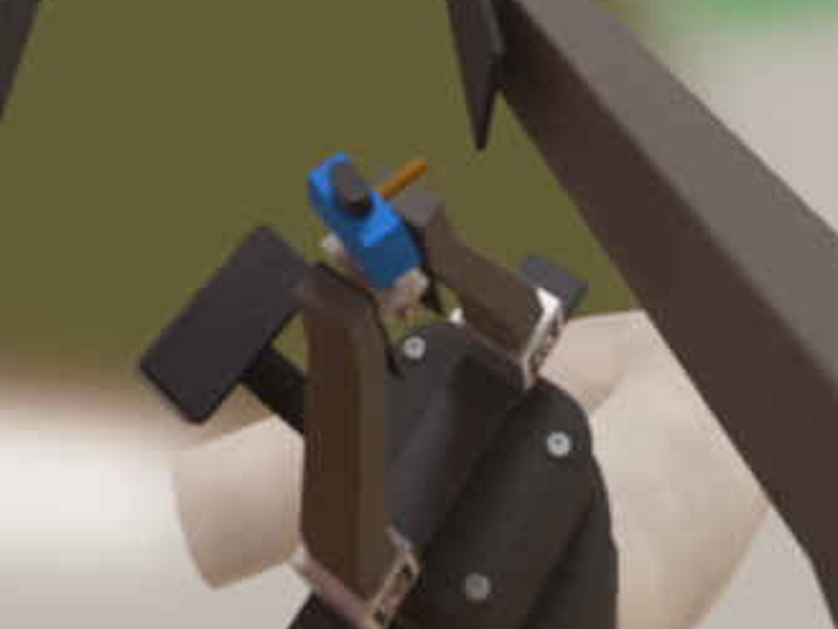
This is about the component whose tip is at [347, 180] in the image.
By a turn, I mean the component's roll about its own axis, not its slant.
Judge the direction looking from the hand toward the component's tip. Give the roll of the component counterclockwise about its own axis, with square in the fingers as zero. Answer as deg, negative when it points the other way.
18

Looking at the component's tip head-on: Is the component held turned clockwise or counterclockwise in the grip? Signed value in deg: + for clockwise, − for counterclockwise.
18

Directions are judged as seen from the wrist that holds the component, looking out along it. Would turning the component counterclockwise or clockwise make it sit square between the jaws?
Clockwise
